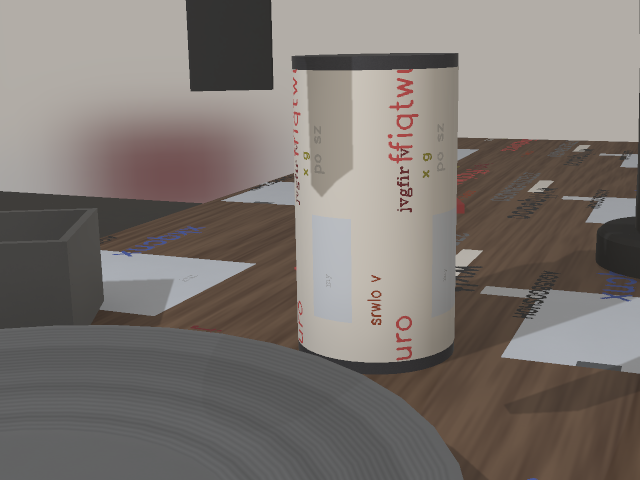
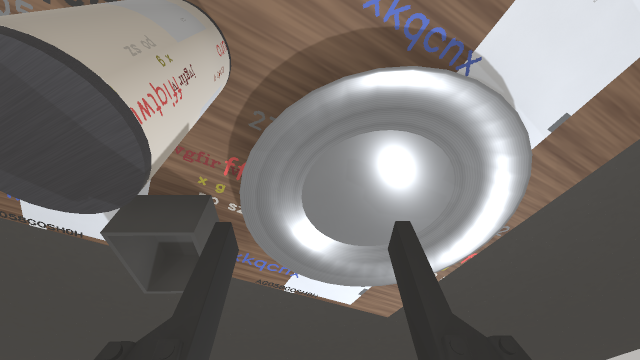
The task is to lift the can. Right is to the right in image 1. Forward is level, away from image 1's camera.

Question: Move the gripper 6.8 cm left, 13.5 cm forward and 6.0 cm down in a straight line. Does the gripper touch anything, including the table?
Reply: No.
